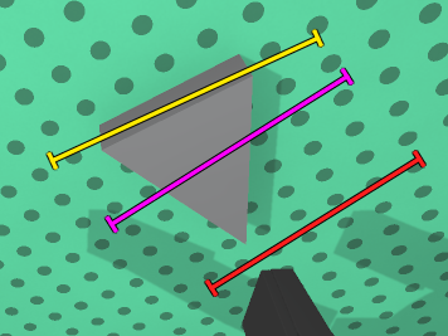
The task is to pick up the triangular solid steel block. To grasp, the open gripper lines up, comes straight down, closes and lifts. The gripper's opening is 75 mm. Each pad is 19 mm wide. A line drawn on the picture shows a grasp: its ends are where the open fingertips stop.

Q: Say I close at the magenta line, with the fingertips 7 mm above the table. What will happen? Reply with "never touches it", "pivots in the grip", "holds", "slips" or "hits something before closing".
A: holds
